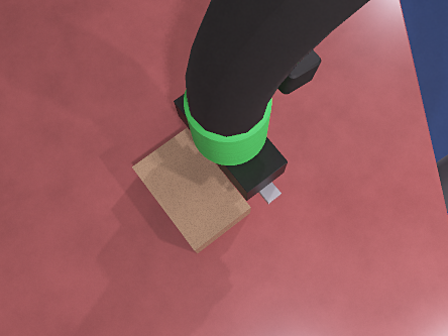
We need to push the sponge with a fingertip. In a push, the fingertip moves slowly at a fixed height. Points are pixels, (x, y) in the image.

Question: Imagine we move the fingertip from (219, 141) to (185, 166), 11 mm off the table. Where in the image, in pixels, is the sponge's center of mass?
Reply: (192, 190)

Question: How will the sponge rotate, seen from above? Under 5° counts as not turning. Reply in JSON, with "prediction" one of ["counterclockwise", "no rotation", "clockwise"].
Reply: {"prediction": "counterclockwise"}
